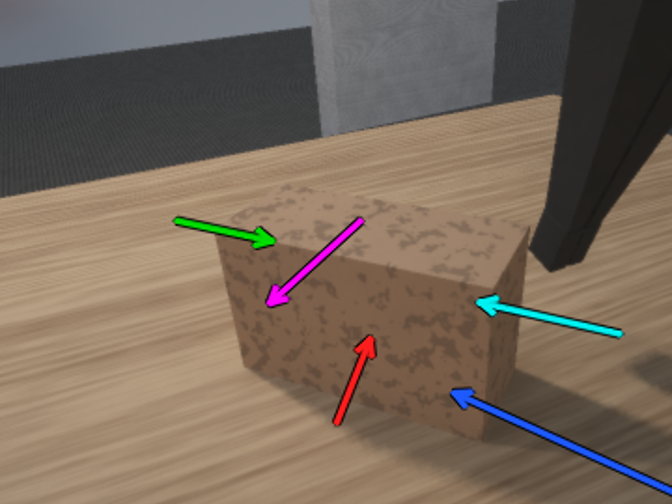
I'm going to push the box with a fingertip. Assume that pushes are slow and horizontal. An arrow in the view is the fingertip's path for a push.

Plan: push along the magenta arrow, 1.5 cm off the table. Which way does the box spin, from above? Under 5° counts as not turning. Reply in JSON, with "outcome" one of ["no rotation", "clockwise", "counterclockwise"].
{"outcome": "counterclockwise"}
